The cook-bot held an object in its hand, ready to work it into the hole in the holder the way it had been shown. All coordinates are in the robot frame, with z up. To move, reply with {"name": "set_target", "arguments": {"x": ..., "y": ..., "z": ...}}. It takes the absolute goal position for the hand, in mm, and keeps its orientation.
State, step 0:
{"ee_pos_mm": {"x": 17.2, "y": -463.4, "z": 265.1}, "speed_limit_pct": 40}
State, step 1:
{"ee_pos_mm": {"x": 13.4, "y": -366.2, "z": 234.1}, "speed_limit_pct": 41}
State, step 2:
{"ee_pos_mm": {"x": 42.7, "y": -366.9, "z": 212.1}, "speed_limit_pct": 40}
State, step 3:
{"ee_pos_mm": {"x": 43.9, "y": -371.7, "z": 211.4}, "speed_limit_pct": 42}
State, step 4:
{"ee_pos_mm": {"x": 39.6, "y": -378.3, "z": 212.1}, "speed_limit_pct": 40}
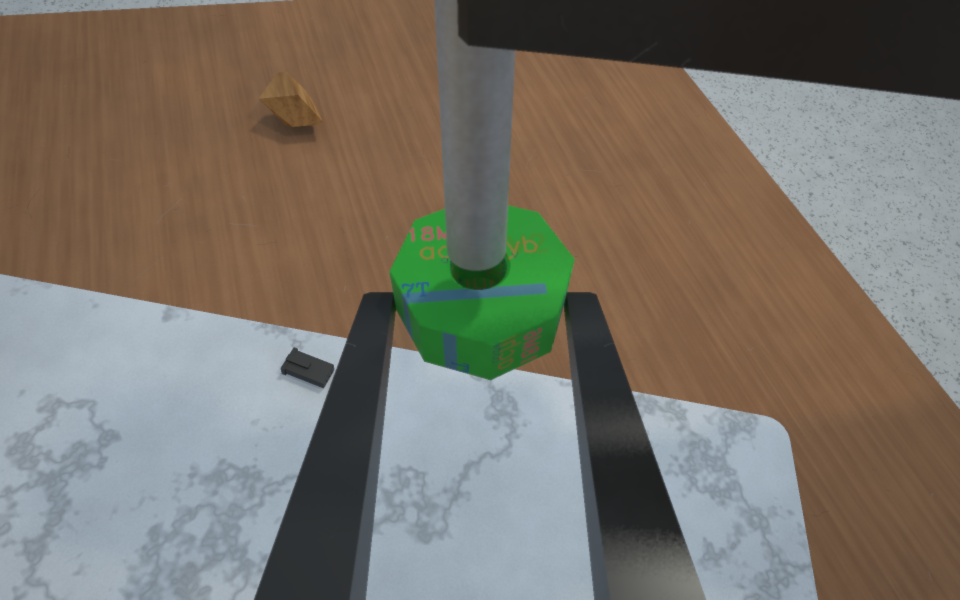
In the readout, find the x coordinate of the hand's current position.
39.6 mm
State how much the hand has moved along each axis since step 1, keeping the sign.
{"x": 26.2, "y": -12.1, "z": -22.0}
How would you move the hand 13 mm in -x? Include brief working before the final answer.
Now at {"x": 39.6, "y": -378.3, "z": 212.1}
Move by {"x": -13.0, "y": 0.0, "z": 0.0}
x: 39.6 - 13.0 = 26.6
y: -378.3 + 0.0 = -378.3
z: 212.1 + 0.0 = 212.1
Answer: {"name": "set_target", "arguments": {"x": 26.6, "y": -378.3, "z": 212.1}}
